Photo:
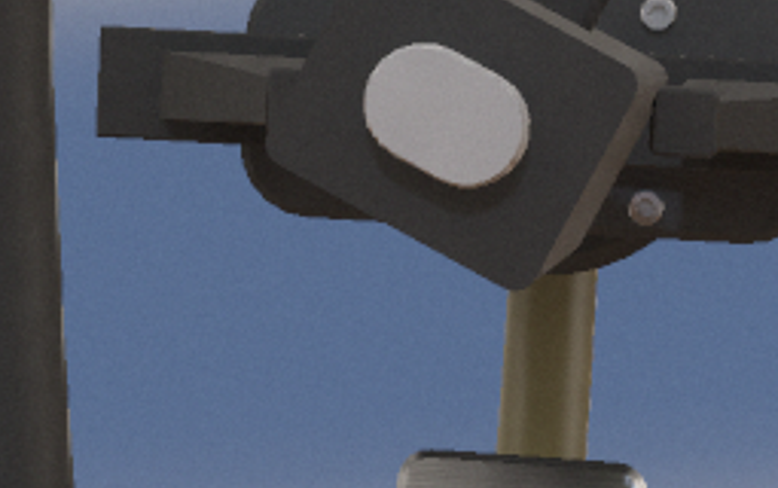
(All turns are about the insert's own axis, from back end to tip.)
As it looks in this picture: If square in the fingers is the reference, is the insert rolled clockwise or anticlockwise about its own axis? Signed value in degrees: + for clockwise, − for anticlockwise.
25
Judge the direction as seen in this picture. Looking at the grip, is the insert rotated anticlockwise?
no
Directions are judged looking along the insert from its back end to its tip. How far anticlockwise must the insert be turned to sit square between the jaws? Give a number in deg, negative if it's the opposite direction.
-25
